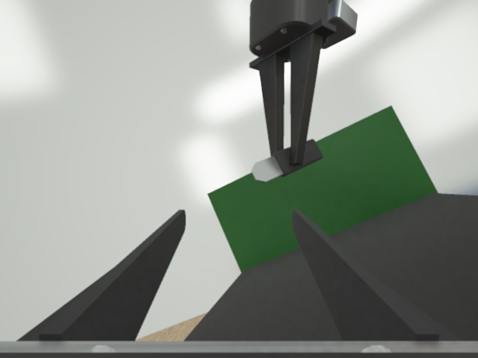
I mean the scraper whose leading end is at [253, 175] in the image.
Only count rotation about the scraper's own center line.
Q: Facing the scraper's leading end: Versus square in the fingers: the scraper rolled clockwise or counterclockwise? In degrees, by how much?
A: 16° counterclockwise
